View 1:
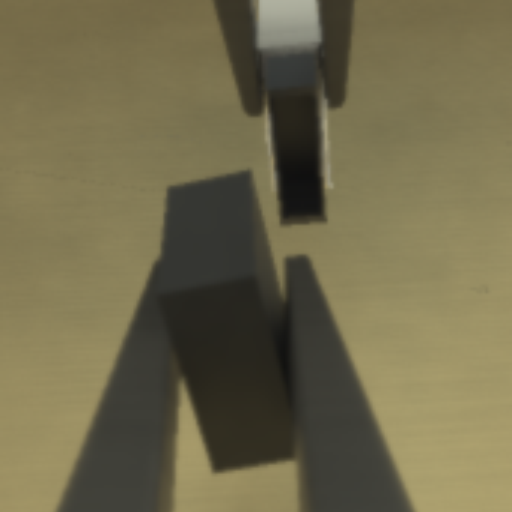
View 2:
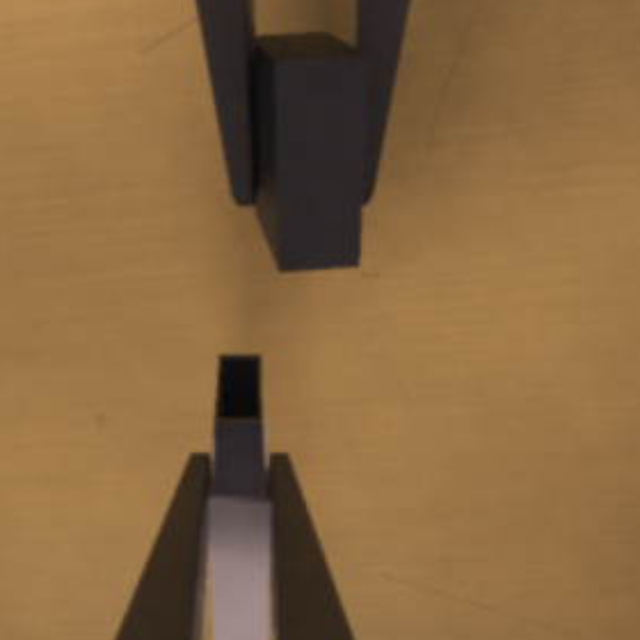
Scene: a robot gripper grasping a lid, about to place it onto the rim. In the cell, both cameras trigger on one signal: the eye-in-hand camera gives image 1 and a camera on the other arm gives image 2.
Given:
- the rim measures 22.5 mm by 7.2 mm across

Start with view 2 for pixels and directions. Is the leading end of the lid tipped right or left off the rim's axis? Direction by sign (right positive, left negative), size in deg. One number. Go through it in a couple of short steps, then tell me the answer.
Leading end at (303,239)
20 mm back along its center line: (303,89)
If it were straight, that would be at (308,89)
The difference has a component of 5.2 px left
At about 7.56 px/mm, that's 5.2 / 7.56 = 0.7 mm
Its tail end leans asin(0.7 / 20) = 2° that way, so its leading end points right
Final answer: +2
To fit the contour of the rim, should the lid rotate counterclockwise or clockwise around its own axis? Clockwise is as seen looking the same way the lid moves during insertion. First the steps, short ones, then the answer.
Across its leading end, its midline runs from (265,242) to (340,236)
Matched to the rim, that would run from (265,240) to (340,238)
So it's rolled about 7° counterclockwise
Final answer: Clockwise
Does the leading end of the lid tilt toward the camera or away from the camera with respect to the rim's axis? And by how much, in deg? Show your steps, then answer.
If it were straight, the lid would be seen about 72° from end-on
It's seen about 72° from end-on
Its tail end leans 72 - 72 = 0°
Final answer: 0°
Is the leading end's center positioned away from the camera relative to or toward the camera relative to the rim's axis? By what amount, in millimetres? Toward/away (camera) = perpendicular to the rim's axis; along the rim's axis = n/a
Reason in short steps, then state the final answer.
View 2: leading end at (303,239), rim at (239,386)
View 1: leading end at (232,263), rim at (297,158)
Let g be the gap along the axis, d the offset away from view 2's camera, and s the offset to the right in view 2
s ≈ 9.4 mm
In view 2 it looks 21.3 mm out along the axis: 0.88 g + 0.47 d - 0.02 s = 21.3
In view 1 it looks 13.3 mm out along the axis: 0.44 g + 0.9 d + 0.01 s = 13.3
Solving: g = 22.4 mm, d = 3.7 mm
Final answer: Away, 3.7 mm
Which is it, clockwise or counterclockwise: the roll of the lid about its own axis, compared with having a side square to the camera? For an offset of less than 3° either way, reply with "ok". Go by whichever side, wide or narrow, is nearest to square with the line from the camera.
Counterclockwise
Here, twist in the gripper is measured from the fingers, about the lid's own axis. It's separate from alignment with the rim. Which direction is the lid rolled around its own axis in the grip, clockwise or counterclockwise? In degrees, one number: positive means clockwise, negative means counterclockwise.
-11
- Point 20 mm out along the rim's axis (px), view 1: (301,225)
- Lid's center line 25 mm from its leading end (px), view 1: (233,379)
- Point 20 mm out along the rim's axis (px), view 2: (238,263)
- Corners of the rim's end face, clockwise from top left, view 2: (218,354), (261,354), (262,422), (213,422)
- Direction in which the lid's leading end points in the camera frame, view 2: [0.03, 0.82, 0.57]
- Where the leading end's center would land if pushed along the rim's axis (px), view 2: (298,375)
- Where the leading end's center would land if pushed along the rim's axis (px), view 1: (236,185)
